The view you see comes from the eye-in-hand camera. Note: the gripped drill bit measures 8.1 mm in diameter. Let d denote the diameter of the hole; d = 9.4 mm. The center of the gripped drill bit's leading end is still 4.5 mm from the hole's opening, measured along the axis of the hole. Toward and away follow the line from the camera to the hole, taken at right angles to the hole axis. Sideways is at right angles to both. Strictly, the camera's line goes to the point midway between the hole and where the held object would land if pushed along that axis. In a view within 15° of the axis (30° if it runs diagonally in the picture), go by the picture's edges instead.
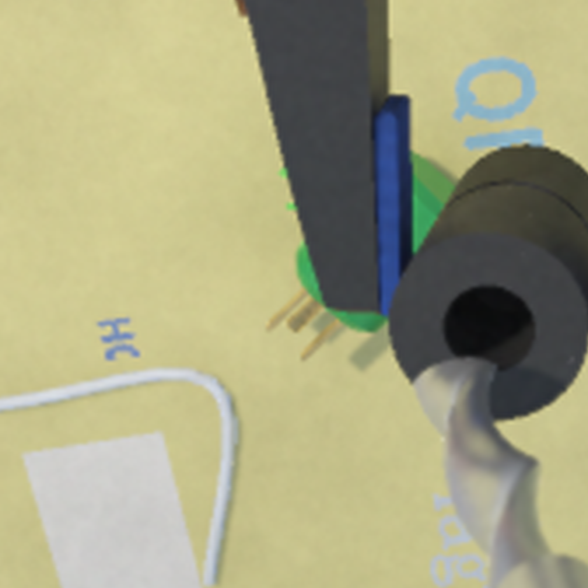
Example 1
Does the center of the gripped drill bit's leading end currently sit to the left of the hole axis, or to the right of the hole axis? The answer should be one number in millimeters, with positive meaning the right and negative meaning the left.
-1.6
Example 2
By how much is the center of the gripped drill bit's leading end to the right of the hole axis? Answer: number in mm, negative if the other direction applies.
-1.6
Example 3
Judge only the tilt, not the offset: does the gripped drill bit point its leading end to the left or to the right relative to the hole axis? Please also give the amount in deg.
Left, 18°
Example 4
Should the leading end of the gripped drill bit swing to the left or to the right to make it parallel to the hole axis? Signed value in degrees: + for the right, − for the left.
+18
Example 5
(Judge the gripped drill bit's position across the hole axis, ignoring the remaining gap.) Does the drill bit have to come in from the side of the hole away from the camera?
Yes
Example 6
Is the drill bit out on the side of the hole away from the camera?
Yes
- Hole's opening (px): (489, 329)
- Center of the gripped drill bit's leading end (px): (454, 376)
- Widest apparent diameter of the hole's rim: 93 px
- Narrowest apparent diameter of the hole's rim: 86 px
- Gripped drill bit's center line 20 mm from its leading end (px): (493, 473)
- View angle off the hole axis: 23°
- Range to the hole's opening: 13.1 cm
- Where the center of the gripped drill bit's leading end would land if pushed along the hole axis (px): (460, 359)
